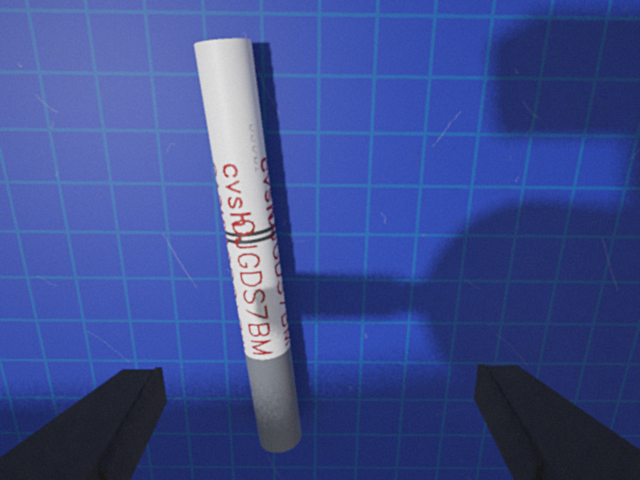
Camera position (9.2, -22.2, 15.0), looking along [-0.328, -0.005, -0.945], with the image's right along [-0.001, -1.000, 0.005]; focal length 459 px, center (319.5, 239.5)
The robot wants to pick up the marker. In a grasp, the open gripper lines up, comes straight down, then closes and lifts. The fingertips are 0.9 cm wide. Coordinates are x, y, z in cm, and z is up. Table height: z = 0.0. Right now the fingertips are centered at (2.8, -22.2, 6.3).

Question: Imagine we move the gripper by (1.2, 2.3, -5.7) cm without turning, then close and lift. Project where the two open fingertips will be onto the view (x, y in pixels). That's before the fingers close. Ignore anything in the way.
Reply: (145, 246) and (355, 244)

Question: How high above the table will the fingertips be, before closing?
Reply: 0.6 cm

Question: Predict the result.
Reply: It's held firmly, and lifts cleanly.
